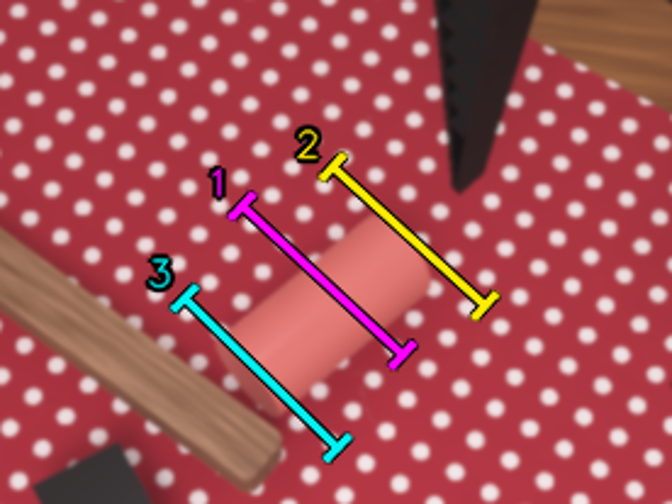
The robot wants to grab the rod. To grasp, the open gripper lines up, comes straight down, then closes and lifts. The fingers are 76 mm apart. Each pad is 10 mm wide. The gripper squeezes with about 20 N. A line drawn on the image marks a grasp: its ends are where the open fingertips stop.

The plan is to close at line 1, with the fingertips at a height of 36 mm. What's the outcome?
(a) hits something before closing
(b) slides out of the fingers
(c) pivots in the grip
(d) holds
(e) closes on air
e
